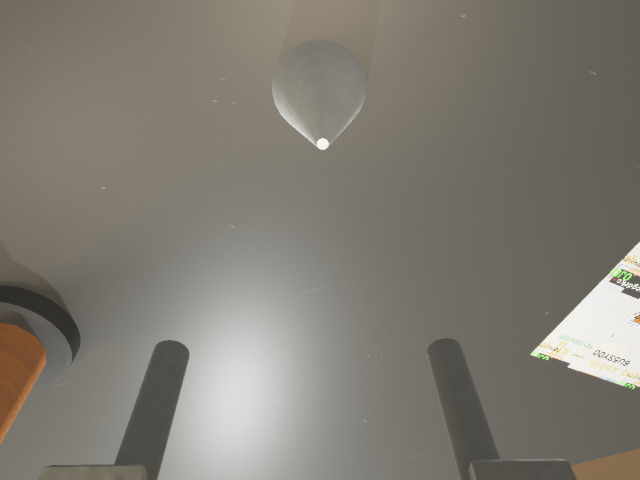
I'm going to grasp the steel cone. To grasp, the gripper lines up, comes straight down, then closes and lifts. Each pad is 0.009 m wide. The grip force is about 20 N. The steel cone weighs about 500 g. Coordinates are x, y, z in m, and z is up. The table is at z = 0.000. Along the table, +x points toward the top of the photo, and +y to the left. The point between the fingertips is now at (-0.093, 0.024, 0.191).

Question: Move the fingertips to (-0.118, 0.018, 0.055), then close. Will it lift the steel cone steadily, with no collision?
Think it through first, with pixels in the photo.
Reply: Open fingertips: (261, 186) and (380, 186)
Their height above the table: 0.055 m
Way in: clear.
Between the pads: nothing. They close 0.019 m to the side of it.
Answer: No.

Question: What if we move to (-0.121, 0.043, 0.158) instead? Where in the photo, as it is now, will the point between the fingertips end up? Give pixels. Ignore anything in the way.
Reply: (254, 334)

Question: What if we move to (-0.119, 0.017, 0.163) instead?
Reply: (330, 339)
